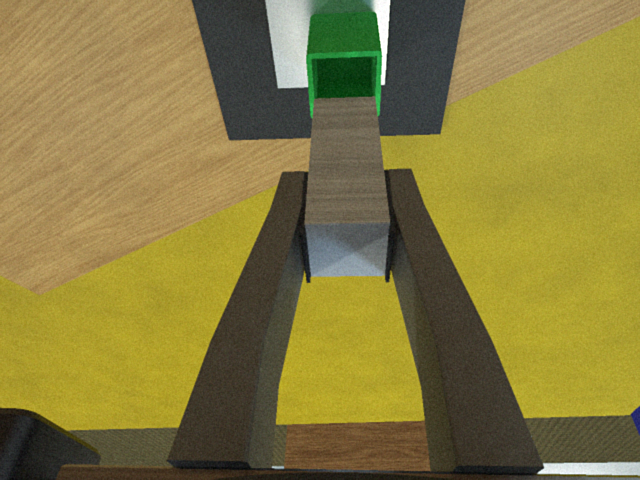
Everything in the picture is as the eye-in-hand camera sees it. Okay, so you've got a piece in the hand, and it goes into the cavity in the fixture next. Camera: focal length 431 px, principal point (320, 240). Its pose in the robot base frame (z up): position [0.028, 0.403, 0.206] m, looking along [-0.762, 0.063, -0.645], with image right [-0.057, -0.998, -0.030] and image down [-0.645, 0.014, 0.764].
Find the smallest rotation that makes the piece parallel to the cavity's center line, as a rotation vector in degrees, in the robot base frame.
[0, -3, 0]
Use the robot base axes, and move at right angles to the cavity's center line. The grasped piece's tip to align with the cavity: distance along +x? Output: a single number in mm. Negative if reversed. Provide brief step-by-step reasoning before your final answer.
Move right ≈ 0.0 mm, along [0.00, -1.00, 0.00]
Move farther from the camera ≈ -4.3 mm, along [-1.00, 0.00, 0.00]
x: 0.0 × 0.0 + -4.3 × -1.0 = 4.3 mm
Final answer: 4.3
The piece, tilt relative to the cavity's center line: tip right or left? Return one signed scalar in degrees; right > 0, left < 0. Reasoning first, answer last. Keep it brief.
Tip at (344, 124)
50 mm back along its center line: (346, 211)
If it were straight, that would be at (346, 217)
The difference has a component of 0.6 px right
At about 3.17 px/mm, that's 0.6 / 3.17 = 0.2 mm
Its back end leans asin(0.2 / 50) = 0° that way
Final answer: 0
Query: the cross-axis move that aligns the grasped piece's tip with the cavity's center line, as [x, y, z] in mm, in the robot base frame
[4.3, 0.0, 0.0]
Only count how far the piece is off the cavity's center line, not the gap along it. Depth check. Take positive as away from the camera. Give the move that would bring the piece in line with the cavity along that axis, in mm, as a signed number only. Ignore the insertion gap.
-4.3
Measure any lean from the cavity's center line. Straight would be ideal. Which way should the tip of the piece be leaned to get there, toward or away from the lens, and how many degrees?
Toward the lens, 3°
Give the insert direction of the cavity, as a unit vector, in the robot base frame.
[0.00, 0.00, -1.00]
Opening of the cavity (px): (344, 87)
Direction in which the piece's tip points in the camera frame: [0.03, -0.73, 0.68]
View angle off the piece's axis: 32°
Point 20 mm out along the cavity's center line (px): (344, 115)
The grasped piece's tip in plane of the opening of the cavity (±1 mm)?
No
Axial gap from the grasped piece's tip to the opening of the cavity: 19.7 mm
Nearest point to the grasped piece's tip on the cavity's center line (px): (344, 114)
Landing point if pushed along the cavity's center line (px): (344, 96)
